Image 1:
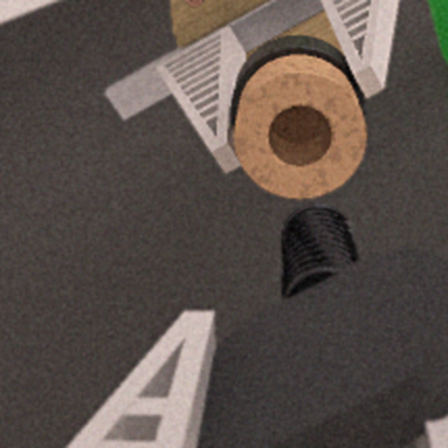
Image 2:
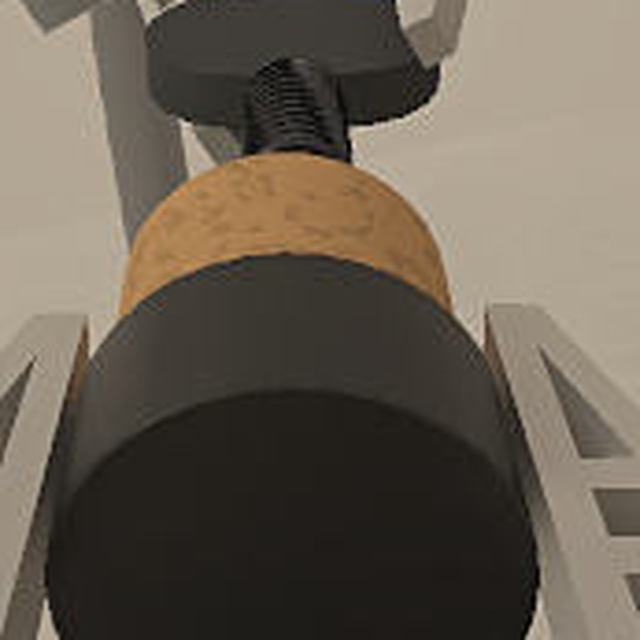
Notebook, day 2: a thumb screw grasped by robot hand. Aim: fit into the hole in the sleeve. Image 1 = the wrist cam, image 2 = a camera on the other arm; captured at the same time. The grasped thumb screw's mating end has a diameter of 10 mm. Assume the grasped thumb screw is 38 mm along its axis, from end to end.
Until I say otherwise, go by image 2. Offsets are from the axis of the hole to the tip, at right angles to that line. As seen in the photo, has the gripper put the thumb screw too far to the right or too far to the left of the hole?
It has put it too far to the right.
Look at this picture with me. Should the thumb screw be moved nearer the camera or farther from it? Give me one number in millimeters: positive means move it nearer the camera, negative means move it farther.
+6.1 mm
